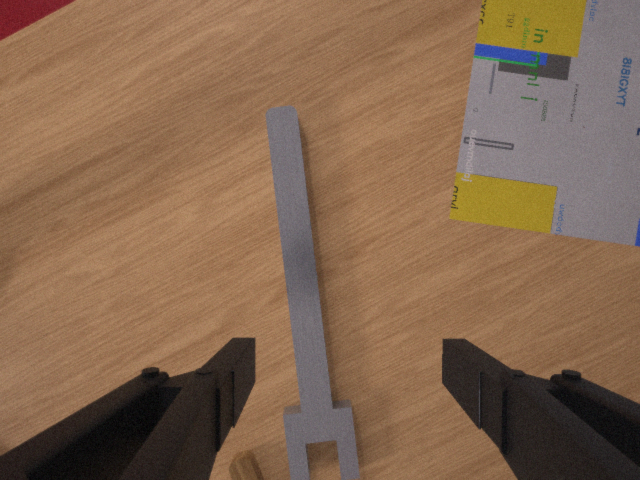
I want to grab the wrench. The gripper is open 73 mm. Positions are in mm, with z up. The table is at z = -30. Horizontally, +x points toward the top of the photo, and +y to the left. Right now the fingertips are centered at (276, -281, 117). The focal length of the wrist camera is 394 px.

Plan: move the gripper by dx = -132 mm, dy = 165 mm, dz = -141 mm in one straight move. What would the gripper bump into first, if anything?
Nothing

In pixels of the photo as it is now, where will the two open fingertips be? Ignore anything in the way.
(70, 472) and (166, 473)

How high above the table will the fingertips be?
7 mm

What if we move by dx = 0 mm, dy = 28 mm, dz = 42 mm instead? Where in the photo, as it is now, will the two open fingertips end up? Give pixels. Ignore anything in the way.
(133, 406) and (388, 407)

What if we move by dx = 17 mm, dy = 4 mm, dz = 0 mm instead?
(244, 317) and (431, 318)
